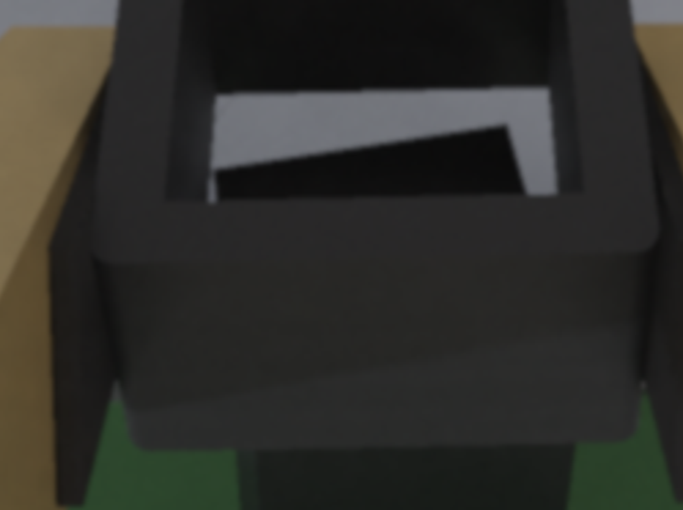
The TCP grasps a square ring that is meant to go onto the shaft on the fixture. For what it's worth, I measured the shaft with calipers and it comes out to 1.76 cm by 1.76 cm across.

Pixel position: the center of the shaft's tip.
[389, 274]
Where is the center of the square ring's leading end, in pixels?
[382, 232]
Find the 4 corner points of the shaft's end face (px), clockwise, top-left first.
[212, 168], [507, 123], [583, 388], [255, 446]
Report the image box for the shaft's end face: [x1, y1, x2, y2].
[212, 123, 583, 446]
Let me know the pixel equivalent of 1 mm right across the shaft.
18.0
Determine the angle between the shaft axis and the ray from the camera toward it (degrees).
33
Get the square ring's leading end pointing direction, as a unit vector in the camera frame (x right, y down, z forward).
[0.02, 0.75, 0.66]
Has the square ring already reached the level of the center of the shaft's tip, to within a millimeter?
yes
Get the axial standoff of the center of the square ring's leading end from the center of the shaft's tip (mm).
0.8
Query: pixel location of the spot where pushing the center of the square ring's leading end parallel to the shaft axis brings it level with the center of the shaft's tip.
[382, 240]
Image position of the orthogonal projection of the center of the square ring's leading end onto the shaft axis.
[389, 266]
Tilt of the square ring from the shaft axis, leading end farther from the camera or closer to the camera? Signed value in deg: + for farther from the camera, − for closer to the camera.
-1
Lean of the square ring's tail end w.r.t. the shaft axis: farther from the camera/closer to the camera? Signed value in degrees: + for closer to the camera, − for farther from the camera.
-1
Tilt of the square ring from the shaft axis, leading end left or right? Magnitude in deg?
2 degrees right
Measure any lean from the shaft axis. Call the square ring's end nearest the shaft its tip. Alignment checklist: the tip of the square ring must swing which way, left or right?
left
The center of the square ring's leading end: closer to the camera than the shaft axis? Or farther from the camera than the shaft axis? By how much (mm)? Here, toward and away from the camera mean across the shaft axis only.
2.2 mm farther
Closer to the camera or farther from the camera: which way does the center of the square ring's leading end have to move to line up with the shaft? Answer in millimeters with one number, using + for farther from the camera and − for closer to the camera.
-2.2
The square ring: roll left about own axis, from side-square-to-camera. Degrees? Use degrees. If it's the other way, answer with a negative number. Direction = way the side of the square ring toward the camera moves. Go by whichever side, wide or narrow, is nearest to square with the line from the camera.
+2
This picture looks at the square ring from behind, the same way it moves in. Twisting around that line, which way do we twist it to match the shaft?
Counterclockwise.
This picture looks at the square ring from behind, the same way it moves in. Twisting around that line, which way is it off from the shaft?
Clockwise.
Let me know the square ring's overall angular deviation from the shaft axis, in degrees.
2
